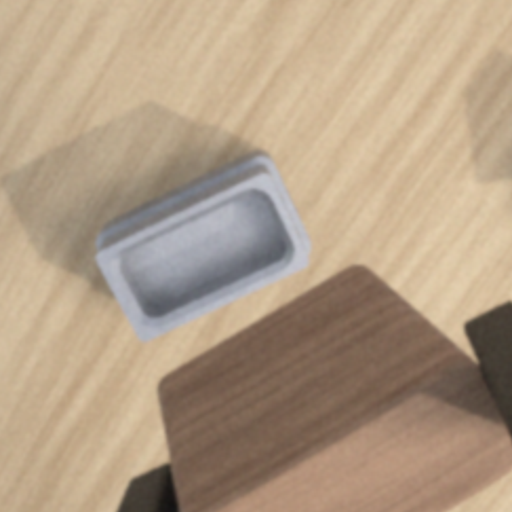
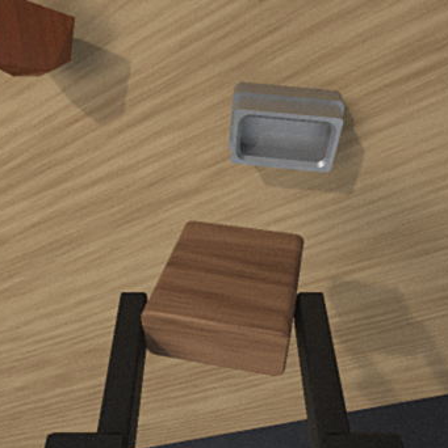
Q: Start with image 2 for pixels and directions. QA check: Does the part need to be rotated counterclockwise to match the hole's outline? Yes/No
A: No
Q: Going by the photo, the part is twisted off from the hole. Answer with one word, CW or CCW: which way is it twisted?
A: CCW
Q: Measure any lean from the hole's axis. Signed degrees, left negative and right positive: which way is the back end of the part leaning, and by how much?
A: -7°
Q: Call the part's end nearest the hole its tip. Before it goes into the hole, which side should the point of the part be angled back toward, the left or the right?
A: It should be angled back toward the left.
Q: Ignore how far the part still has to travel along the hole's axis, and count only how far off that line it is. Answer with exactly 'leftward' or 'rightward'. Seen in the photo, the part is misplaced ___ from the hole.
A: leftward
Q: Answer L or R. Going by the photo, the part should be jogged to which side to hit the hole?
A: R
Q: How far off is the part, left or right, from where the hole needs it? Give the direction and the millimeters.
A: 16 mm left
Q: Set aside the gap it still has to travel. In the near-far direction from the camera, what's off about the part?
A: It's too near the camera.
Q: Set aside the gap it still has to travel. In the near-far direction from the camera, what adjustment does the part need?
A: Move it farther from the camera.
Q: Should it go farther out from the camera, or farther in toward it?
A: Farther out from the camera, 3 mm.
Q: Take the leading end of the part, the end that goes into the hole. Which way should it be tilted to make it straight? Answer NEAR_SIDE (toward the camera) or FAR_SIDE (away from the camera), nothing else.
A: NEAR_SIDE
